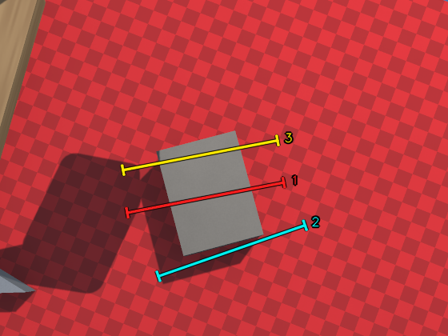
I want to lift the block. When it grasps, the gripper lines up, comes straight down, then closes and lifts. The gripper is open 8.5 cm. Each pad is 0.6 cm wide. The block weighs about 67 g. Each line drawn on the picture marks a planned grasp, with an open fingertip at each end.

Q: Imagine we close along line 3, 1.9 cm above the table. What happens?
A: It's held firmly, and lifts cleanly.
